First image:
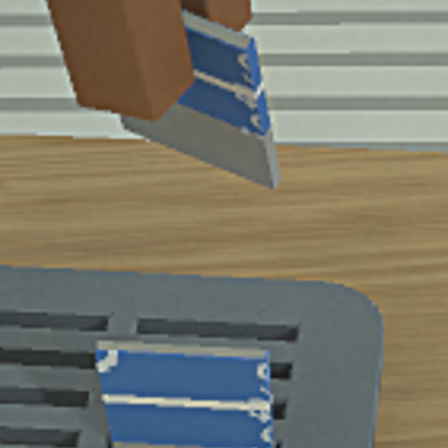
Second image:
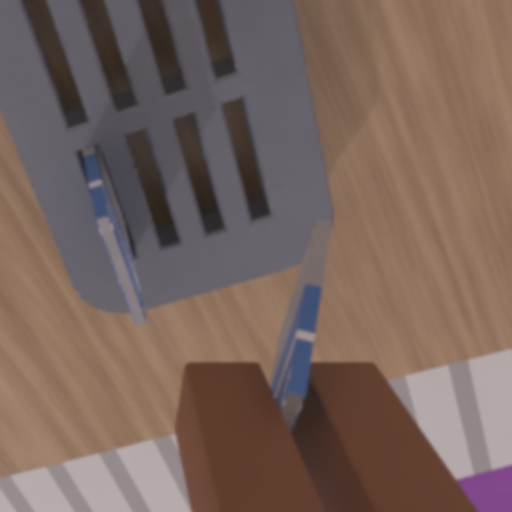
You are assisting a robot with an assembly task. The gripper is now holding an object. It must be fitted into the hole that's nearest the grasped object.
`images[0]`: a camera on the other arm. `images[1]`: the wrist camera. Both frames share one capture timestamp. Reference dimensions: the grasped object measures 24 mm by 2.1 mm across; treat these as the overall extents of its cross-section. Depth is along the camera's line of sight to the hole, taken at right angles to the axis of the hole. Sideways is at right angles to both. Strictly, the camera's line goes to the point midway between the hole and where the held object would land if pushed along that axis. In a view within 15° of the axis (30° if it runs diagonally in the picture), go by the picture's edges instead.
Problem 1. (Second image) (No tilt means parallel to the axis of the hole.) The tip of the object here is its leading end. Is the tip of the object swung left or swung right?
It's swung right.
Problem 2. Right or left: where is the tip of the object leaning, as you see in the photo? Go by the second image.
right
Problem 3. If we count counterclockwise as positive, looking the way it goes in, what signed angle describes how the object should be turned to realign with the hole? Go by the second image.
22°
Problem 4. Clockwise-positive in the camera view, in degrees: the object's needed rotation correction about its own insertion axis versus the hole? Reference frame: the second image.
-22°
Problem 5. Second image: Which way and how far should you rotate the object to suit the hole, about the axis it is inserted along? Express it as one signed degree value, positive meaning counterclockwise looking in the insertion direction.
+22°
